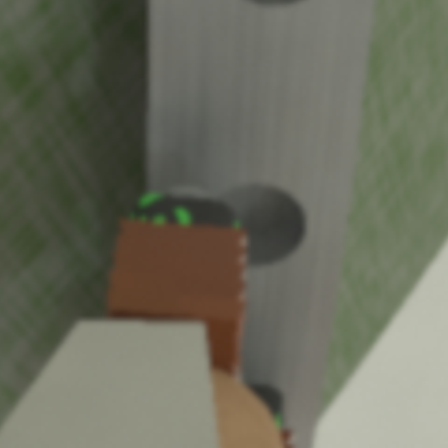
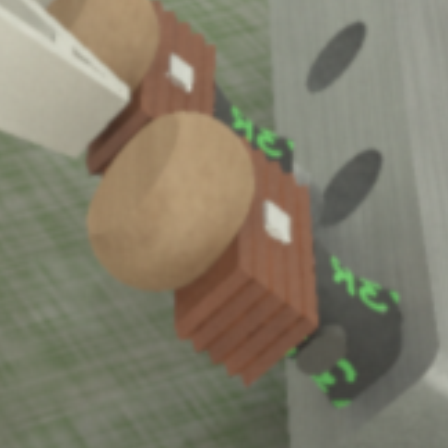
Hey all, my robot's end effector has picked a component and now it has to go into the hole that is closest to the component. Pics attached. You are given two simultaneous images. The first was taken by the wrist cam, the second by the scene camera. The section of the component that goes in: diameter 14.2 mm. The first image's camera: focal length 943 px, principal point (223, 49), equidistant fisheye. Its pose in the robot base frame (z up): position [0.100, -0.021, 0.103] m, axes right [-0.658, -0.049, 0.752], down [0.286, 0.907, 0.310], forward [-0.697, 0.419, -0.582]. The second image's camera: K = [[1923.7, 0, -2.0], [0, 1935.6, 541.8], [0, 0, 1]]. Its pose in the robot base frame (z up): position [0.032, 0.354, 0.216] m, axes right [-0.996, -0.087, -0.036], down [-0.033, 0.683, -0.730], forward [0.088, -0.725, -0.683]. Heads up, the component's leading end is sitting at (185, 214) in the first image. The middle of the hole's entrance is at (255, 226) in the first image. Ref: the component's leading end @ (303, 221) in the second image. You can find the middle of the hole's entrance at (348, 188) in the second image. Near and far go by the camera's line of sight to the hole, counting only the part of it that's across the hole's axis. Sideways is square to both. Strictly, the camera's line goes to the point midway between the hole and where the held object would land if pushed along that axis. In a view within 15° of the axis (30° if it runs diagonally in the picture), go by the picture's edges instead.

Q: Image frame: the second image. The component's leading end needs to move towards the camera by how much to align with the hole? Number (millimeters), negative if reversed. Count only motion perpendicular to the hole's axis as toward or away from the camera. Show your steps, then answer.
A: The second image: tip at (303, 221), hole at (348, 188)
The first image: tip at (185, 214), hole at (255, 226)
Let g be the gap along the axis, d the offset away from the second image's camera, and s the offset downward in the second image
s ≈ 9.3 mm
In the second image it looks 2.6 mm out along the axis: 0.91 g + 0.42 d - 0.01 s = 2.6
In the first image it looks -2.1 mm out along the axis: 0.59 g - 0.77 d + 0.27 s = -2.1
Solving: g = 0.1 mm, d = 6.1 mm
Answer: +6.1
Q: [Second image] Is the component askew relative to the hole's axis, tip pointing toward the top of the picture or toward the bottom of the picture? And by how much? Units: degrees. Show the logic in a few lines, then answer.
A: Tip at (303, 221)
30 mm back along its center line: (176, 124)
If it were straight, that would be at (176, 124)
The difference has a component of 0.0 px toward the bottom of the picture
At about 6.0 px/mm, that's 0.0 / 6.0 = 0.0 mm
Its back end leans asin(0.0 / 30) = 0° that way
Answer: 0°
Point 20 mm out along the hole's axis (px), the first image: (257, 309)
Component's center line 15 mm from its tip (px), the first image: (180, 274)
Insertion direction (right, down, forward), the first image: [0.02, -0.42, 0.91]
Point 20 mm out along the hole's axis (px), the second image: (264, 121)
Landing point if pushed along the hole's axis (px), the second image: (303, 222)
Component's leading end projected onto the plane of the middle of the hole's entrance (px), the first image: (185, 213)
